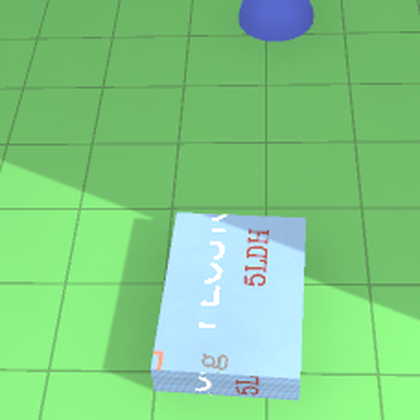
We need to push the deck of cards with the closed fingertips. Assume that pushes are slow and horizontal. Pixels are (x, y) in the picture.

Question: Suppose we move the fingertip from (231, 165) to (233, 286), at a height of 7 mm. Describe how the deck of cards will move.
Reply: It slides along with almost no turn.
